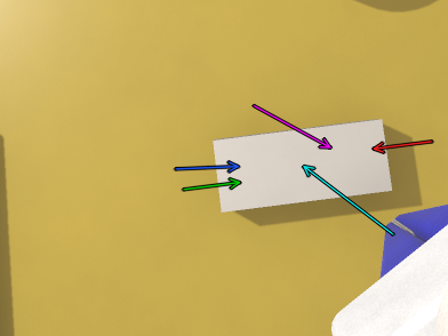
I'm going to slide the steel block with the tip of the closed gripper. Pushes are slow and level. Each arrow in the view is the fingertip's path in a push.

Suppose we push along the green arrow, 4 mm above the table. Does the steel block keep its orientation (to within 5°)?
Yes.
